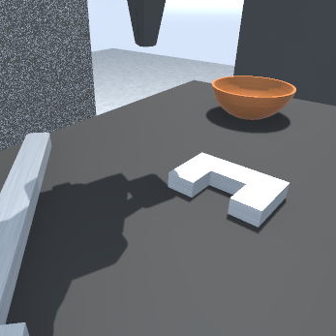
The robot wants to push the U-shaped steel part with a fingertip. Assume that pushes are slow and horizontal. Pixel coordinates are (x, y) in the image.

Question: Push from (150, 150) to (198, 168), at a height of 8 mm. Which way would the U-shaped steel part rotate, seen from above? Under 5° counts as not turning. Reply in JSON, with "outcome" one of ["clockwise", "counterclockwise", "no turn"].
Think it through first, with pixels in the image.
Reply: In the image, it goes mostly right.
The center of mass is at (228, 183).
The push's line passes through the center of mass.
Pushing right, through the center of mass, slides it with almost no turn.
Answer: {"outcome": "no turn"}
